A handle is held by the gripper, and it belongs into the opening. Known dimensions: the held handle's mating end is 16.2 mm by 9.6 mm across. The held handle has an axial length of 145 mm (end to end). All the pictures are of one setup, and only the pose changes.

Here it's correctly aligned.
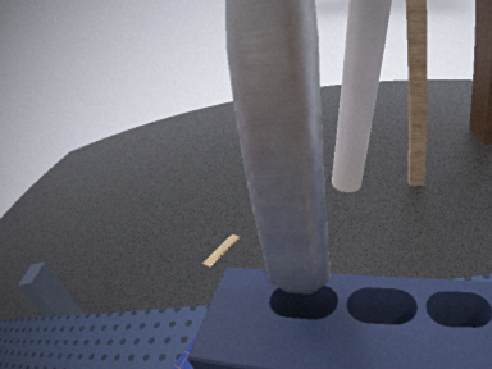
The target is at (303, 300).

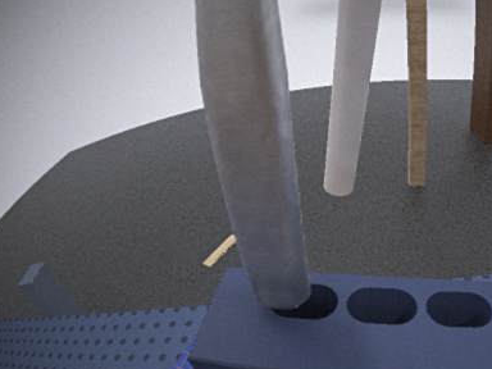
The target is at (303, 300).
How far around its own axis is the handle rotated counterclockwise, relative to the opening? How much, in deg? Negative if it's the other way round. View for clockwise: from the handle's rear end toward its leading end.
2.4
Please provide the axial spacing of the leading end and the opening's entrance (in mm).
0.2 mm

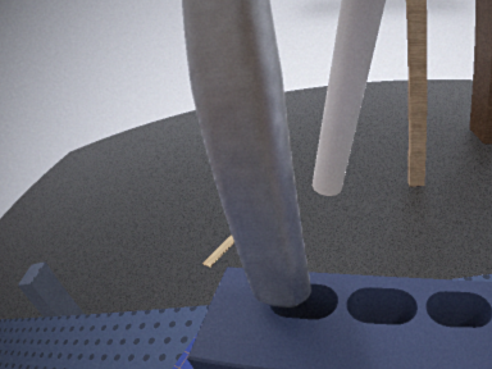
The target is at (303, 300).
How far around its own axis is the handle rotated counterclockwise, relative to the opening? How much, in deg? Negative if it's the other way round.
0.0
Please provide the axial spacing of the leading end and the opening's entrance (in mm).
0.8 mm

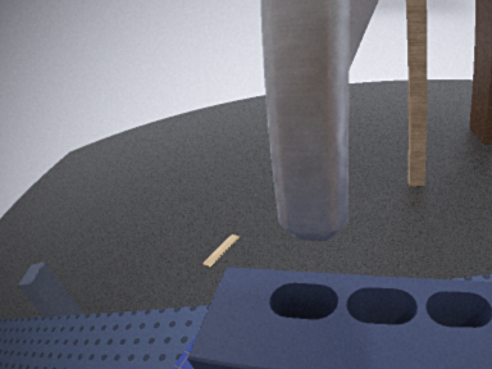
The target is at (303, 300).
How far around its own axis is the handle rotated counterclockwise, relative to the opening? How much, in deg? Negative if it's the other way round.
0.0
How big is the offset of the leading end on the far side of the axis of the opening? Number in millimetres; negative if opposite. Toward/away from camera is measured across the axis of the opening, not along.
1.4
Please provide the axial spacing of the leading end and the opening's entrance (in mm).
21.6 mm

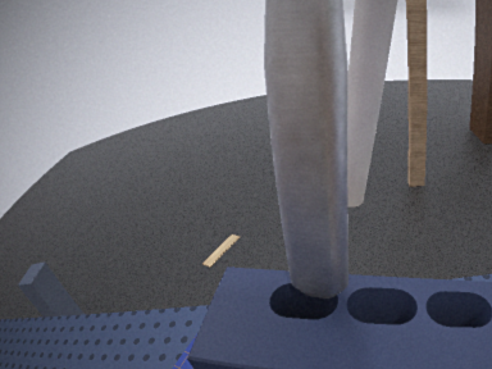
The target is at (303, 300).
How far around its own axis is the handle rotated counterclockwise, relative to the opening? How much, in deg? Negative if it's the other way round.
-5.9
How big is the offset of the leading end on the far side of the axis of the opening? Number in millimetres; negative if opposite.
2.4
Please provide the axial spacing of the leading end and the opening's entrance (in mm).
0.6 mm

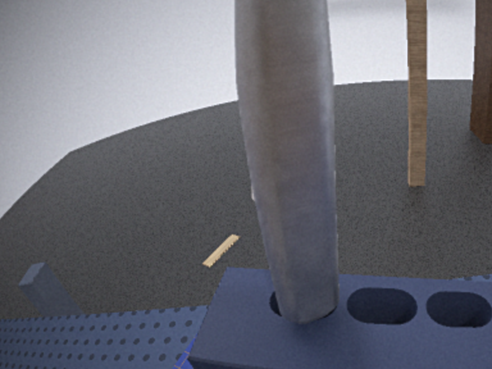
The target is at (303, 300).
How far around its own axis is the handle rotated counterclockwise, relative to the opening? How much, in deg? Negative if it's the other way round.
32.5
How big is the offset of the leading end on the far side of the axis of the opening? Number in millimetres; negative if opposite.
-5.0
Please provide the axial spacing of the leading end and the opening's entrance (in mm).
0.4 mm

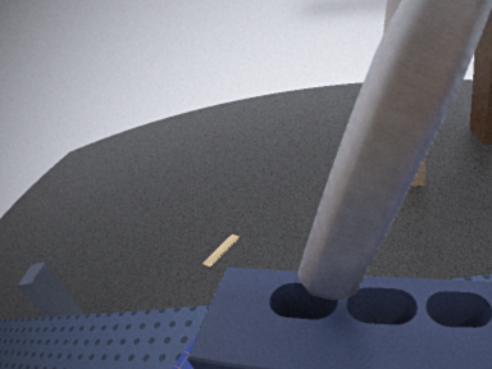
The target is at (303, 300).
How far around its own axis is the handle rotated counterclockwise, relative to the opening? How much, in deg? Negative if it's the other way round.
5.0
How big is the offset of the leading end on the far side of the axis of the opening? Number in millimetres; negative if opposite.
-1.6
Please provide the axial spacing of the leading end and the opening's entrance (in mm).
4.9 mm

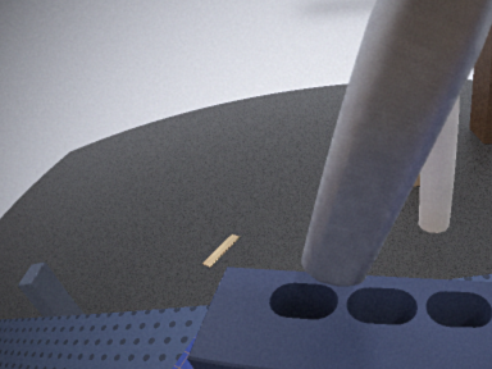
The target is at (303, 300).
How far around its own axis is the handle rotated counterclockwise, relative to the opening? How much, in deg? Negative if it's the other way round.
0.5
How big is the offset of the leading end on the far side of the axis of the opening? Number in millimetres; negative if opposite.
-2.6
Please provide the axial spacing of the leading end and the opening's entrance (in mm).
11.2 mm
